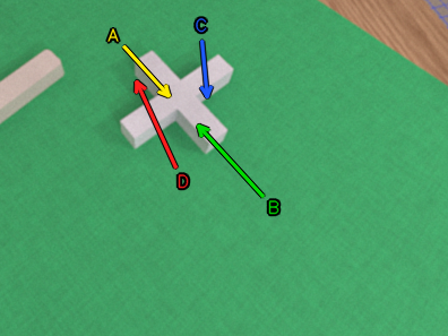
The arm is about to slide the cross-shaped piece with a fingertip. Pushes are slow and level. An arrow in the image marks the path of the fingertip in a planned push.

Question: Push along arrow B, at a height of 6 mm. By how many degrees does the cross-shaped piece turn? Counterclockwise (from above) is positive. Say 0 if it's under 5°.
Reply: 0
